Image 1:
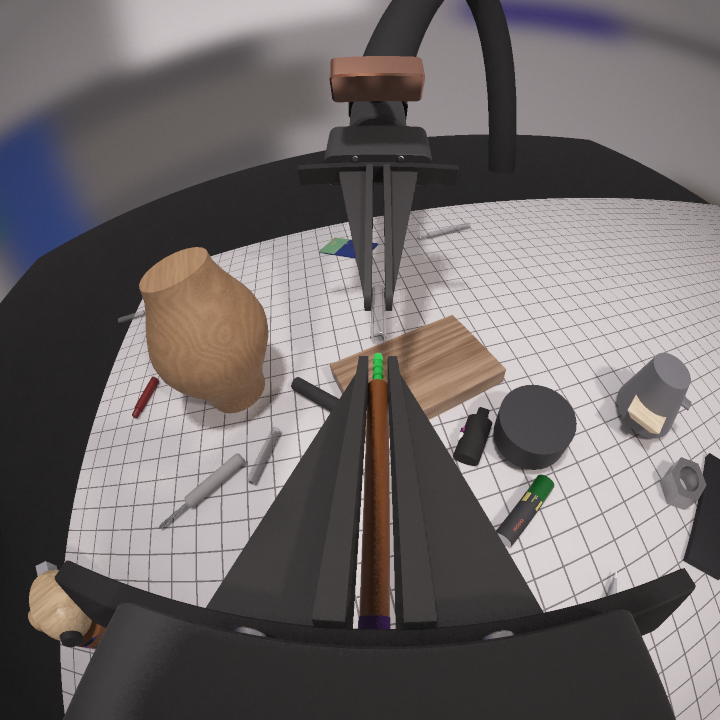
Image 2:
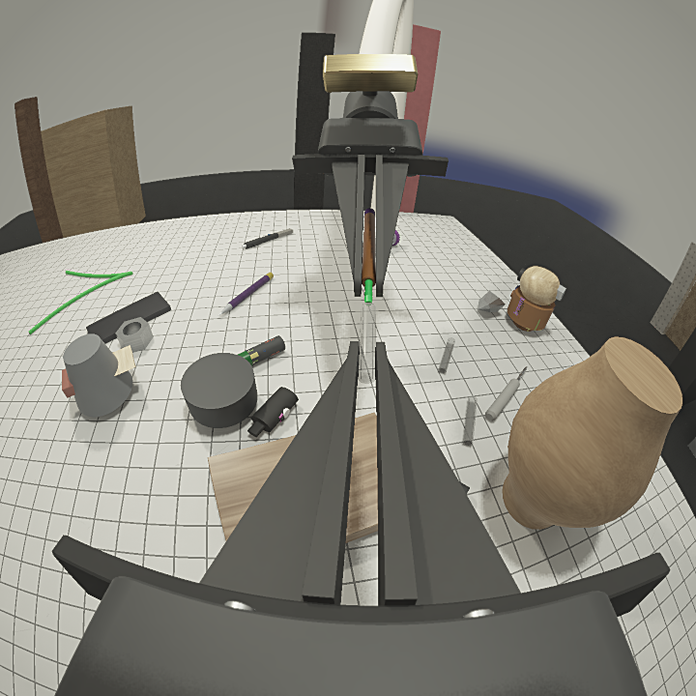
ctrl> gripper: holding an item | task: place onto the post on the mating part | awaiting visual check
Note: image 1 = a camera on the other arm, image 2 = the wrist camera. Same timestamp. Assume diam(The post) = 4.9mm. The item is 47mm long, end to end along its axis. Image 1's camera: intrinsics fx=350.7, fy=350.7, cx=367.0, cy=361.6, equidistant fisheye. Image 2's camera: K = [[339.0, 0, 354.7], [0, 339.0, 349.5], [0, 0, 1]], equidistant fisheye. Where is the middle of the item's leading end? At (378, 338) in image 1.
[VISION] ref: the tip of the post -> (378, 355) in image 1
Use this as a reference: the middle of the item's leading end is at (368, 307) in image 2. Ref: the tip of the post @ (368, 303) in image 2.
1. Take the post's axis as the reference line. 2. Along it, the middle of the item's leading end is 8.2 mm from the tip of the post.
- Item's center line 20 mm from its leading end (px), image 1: (378, 315)
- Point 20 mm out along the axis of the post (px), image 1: (378, 330)
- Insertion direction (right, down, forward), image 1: [-0.03, 0.67, -0.75]
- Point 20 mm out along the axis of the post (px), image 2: (367, 328)
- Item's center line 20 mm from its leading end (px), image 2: (367, 334)
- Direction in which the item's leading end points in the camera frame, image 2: [0.04, -0.73, 0.68]
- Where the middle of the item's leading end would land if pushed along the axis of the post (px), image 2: (368, 298)
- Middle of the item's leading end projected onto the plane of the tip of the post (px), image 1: (378, 349)
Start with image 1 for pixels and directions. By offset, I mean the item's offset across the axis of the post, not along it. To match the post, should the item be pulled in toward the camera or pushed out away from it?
Pushed out
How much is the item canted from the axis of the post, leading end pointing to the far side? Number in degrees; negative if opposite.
0
